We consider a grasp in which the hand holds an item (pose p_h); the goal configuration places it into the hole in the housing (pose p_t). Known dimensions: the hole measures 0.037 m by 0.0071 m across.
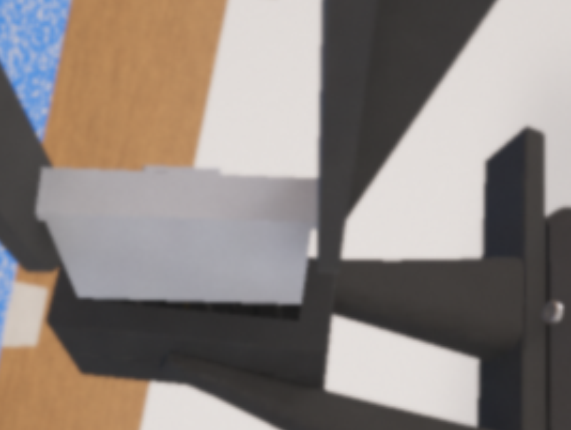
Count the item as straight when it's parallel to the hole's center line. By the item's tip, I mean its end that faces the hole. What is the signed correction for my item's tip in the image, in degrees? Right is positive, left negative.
3°
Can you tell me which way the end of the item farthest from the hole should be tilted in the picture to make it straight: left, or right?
Left
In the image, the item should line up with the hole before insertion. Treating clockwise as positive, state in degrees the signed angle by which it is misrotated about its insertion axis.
-6°
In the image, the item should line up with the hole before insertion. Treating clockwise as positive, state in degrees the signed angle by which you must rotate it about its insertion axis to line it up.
+6°
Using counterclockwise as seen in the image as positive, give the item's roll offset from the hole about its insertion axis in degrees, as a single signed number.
6
